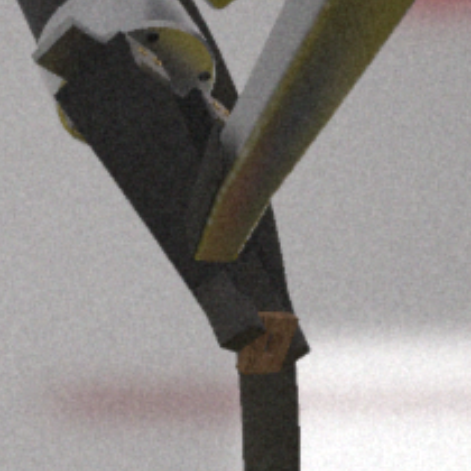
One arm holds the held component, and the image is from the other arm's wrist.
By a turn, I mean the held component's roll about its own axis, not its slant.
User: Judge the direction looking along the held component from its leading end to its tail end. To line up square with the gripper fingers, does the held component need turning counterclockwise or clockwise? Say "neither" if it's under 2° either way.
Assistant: clockwise

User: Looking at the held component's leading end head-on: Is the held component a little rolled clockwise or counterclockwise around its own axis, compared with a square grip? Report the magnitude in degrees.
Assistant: 13° counterclockwise

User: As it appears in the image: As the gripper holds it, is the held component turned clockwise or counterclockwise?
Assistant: counterclockwise
